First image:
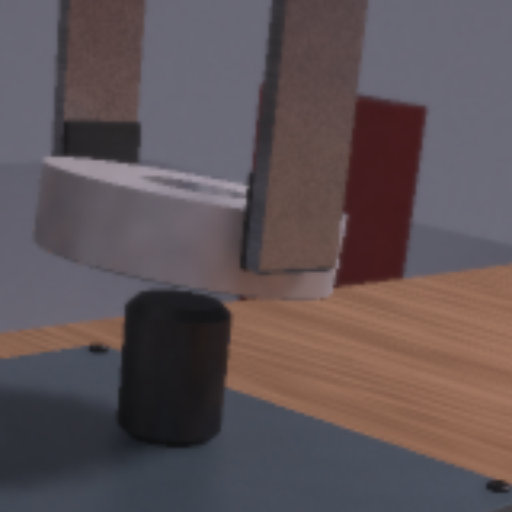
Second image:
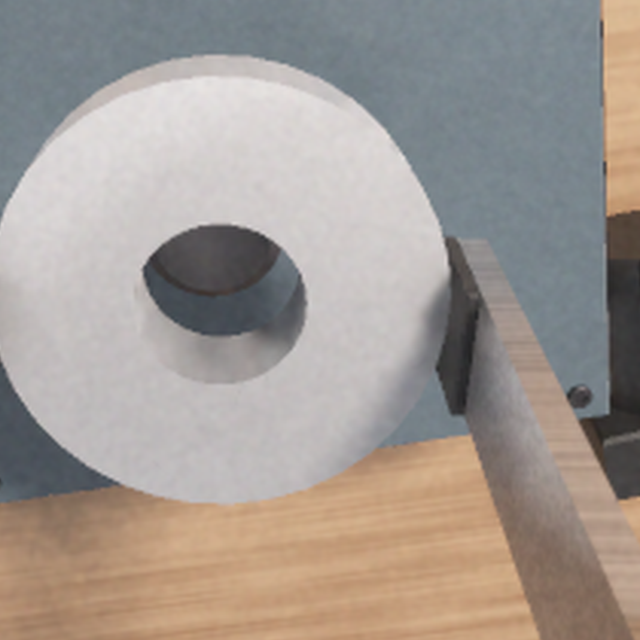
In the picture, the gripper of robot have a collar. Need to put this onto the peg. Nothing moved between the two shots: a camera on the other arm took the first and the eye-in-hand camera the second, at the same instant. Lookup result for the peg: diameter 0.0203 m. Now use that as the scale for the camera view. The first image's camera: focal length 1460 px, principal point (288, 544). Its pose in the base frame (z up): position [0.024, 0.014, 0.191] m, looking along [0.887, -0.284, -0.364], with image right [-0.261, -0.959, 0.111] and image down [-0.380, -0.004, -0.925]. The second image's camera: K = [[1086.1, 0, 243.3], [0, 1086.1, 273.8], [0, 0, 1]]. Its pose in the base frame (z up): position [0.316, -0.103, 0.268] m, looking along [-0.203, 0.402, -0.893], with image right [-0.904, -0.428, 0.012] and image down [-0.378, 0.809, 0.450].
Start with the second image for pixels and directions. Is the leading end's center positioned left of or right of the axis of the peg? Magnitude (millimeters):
Right, 1.3 mm
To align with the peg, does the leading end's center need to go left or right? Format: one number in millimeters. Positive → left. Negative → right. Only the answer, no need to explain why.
1.3
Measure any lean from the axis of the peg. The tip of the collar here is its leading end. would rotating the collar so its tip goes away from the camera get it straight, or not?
no
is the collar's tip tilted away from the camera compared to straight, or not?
yes
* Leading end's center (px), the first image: (183, 265)
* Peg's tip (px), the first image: (179, 299)
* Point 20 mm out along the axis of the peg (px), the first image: (188, 192)
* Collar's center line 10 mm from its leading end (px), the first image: (192, 211)
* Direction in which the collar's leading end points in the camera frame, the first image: [-0.19, 0.94, 0.30]
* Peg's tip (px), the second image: (212, 238)
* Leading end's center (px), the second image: (220, 264)
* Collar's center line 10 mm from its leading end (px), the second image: (220, 292)
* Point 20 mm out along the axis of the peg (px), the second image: (209, 307)
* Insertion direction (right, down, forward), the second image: [-0.01, -0.45, 0.89]
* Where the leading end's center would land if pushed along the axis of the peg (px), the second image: (221, 243)
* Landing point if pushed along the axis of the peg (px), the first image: (180, 301)
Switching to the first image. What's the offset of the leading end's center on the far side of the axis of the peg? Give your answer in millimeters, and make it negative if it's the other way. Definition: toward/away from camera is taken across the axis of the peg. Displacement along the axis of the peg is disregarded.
-1.4
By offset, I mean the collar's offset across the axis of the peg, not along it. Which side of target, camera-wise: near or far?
Near.
